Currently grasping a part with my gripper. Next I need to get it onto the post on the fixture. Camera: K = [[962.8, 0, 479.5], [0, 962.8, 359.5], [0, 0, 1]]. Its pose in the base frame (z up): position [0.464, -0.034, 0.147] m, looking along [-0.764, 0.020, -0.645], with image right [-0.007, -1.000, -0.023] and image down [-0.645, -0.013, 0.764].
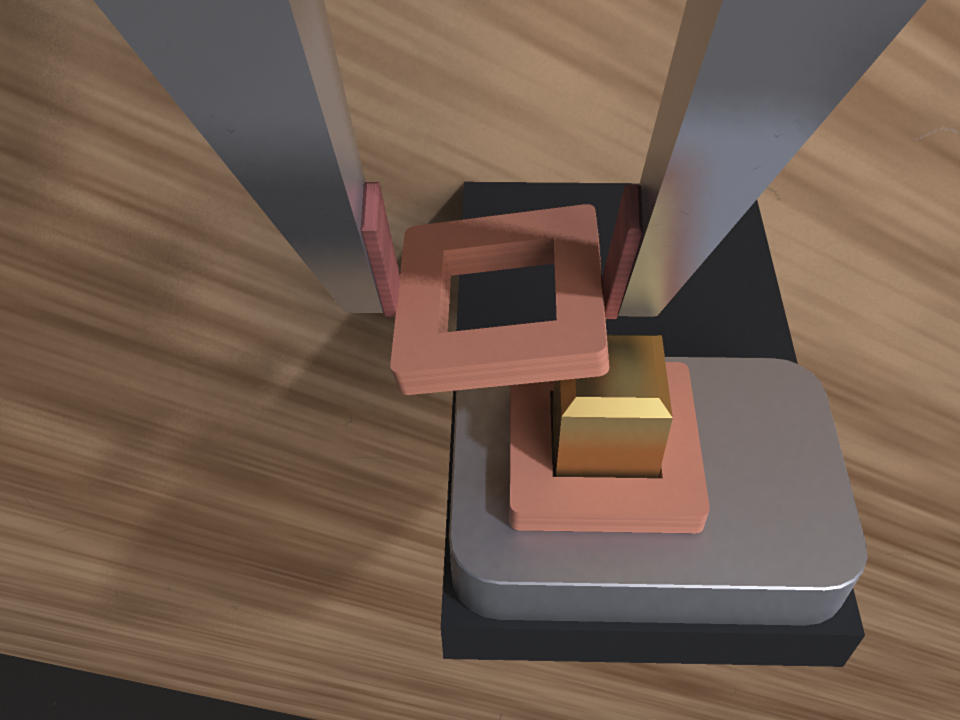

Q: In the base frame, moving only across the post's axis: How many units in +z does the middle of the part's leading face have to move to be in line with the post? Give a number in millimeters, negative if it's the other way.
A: 7.5

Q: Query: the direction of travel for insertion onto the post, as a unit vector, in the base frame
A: [-1.00, 0.00, 0.00]

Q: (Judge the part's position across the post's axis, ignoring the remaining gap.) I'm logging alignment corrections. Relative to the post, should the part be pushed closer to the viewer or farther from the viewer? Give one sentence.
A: It should be pushed closer to the viewer.

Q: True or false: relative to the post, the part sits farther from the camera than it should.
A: True

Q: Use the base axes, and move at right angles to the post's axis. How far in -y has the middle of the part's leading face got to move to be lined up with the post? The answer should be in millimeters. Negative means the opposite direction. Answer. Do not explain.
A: 14.4

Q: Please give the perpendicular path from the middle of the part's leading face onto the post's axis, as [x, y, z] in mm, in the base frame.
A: [0.0, -14.4, 7.5]

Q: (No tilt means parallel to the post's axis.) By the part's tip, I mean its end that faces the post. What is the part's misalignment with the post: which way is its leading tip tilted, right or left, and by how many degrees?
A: Right, 10.2 degrees

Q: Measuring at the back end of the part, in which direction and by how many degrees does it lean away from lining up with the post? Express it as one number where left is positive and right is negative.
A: +10.2°

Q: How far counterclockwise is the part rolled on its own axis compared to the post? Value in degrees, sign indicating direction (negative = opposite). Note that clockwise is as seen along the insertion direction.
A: 0.0

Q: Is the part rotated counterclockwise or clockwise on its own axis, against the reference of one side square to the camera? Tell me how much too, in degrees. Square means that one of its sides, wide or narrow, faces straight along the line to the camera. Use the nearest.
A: clockwise, 10.4 degrees
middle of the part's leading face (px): [503, 309]
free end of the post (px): [614, 365]
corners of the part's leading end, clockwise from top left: [413, 251], [598, 229], [610, 376], [399, 397]
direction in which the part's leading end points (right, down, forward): [0.18, 0.64, 0.75]
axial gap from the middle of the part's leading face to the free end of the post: 2.4 mm
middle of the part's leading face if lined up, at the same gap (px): [616, 353]
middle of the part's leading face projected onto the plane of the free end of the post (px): [503, 321]
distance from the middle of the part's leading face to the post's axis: 16.2 mm
